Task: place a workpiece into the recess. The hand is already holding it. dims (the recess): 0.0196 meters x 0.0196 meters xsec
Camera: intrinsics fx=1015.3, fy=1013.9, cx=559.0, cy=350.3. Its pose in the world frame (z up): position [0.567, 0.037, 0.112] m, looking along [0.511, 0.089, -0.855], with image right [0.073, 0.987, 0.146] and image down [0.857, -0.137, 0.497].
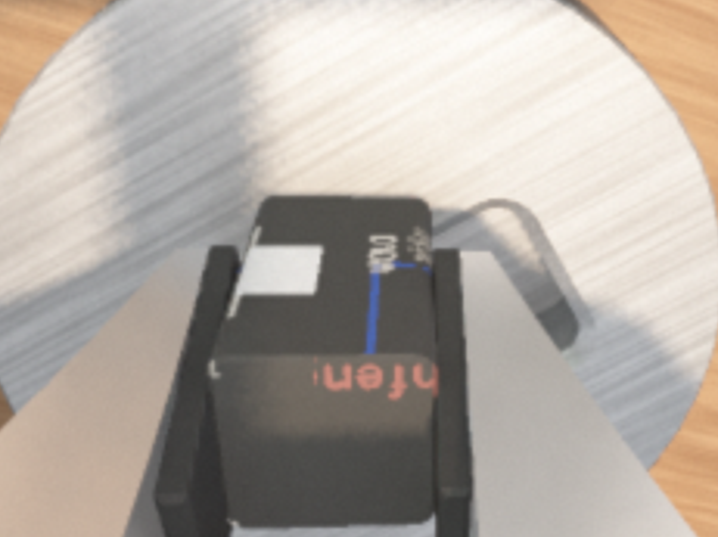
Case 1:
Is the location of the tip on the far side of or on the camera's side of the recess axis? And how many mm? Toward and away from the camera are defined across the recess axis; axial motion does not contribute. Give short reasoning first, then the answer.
Tip at x=349, y=270, recess at x=472, y=319
Gap along the axis ≈ 0.6 mm
Pushed straight in, it lands at x=349, y=268
Its miss has a component of 56.3 px towards the camera
Scale that way ≈ 8.43 px/mm
Offset = 56.3 / 8.43 = 6.7 mm
So: Camera's side, 6.7 mm
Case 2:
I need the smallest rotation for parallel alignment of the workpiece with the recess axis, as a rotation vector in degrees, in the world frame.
[-2, -2, 0]
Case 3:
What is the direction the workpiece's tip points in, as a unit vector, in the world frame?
[-0.03, 0.03, -1.00]
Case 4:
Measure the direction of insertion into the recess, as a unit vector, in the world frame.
[0.00, 0.00, -1.00]
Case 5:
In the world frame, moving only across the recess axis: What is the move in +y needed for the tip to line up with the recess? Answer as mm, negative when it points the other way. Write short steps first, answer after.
Move right ≈ 12.7 mm, along [0.10, 0.99, 0.00]
Move away from the camera ≈ 6.7 mm, along [0.99, -0.10, 0.00]
y: 12.7 × 0.99 + 6.7 × -0.1 = 11.9 mm
So: +11.9
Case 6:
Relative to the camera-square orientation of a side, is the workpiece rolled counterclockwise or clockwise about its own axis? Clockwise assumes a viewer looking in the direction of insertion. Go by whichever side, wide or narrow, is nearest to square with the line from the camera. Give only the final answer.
Counterclockwise
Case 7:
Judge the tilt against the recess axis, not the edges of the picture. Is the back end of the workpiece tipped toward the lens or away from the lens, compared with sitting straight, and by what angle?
Away from the lens, 2°
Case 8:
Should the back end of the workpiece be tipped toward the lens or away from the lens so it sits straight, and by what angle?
Toward the lens, 2°
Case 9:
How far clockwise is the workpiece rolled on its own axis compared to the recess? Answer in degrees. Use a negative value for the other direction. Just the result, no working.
+30
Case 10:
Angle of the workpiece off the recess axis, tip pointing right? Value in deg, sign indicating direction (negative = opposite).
+1
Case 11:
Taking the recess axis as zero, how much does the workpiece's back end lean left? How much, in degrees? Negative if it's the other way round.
+1
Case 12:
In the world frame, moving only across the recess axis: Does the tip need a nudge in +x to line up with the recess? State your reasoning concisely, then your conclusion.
Move right ≈ 12.7 mm, along [0.10, 0.99, 0.00]
Move away from the camera ≈ 6.7 mm, along [0.99, -0.10, 0.00]
x: 12.7 × 0.1 + 6.7 × 0.99 = 7.9 mm
So: Yes
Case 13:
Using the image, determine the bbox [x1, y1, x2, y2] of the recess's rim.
[345, 204, 591, 422]
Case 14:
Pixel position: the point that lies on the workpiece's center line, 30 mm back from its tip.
x=327, y=447
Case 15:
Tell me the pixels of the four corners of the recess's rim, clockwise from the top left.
x=345, y=291, x=510, y=204, x=591, y=345, x=438, y=422
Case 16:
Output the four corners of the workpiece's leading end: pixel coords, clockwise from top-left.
x=257, y=193, x=431, y=196, x=431, y=340, x=271, y=340
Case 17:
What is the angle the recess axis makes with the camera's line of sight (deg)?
28°
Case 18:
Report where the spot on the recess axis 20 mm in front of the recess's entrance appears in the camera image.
x=488, y=422
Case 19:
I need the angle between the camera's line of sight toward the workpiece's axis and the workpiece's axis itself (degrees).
28°
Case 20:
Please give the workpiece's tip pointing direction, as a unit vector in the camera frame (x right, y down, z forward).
[-0.12, -0.53, 0.84]
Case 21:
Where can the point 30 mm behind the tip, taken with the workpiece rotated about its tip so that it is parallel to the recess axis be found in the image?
x=336, y=436
